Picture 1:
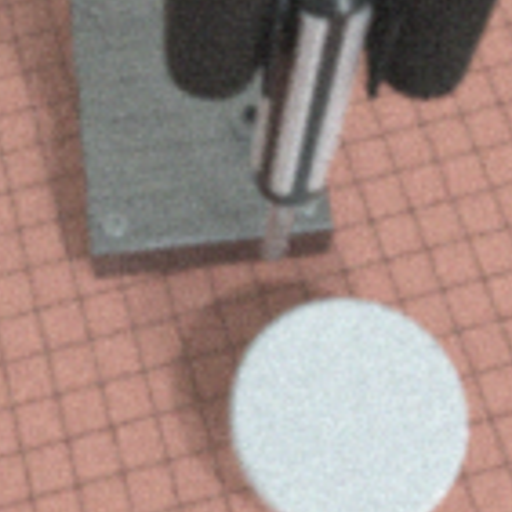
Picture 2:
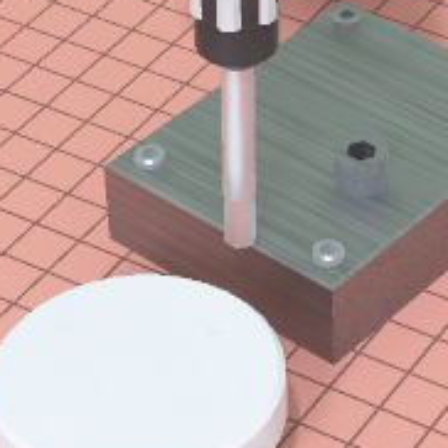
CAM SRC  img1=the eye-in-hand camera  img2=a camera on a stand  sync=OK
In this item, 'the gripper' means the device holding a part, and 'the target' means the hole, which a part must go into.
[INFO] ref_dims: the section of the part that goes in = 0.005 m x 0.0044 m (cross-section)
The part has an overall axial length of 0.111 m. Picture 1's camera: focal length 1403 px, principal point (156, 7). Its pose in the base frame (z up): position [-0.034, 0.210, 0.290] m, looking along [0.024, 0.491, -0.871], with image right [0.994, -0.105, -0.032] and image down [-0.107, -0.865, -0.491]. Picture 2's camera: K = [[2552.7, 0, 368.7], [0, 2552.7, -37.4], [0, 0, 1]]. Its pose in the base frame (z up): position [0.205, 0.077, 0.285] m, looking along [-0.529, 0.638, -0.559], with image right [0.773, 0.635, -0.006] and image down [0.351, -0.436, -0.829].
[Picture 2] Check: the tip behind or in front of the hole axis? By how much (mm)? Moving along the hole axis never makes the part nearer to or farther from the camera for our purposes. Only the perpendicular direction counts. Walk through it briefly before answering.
Picture 2: tip at (240, 239), hole at (361, 150)
Picture 1: tip at (272, 250), hole at (252, 115)
Let g be the gap along the axis, d the offset away from picture 2's camera, and s the offset to the right in picture 2
s ≈ -20.0 mm
In picture 2 it looks -13.9 mm out along the axis: 0.79 g + 0.62 d + 0.02 s = -13.9
In picture 1 it looks 5.7 mm across the axis (right is positive): -0.8 d + 0.6 s = 5.7
Solving: g = 0.3 mm, d = -22.1 mm
Final answer: 22.1 mm in front
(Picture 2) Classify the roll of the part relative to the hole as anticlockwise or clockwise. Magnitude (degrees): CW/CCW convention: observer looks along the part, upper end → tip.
Can't tell exactly from this view: probably between 27 deg clockwise and 4 deg anticlockwise. I'd look again from closer, or from another side.
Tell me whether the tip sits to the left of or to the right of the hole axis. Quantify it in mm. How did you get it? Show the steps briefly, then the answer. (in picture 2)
Tip at (240, 239), hole at (361, 150)
Gap along the axis ≈ 0.2 mm
Pushed straight in, it lands at (240, 241)
Its miss has a component of 123.5 px to the left
Scale that way ≈ 6.18 px/mm
Offset = 123.5 / 6.18 = 20.0 mm
Final answer: 20.0 mm left
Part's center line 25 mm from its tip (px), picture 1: (282, 204)
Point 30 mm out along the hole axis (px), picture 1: (257, 48)
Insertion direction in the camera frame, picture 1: [0.03, 0.49, 0.87]
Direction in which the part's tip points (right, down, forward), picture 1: [0.00, 0.49, 0.87]
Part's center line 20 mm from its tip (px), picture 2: (238, 141)
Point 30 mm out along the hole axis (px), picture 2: (359, 1)
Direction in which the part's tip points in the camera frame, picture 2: [-0.02, 0.82, 0.58]
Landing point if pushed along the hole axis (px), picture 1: (272, 250)
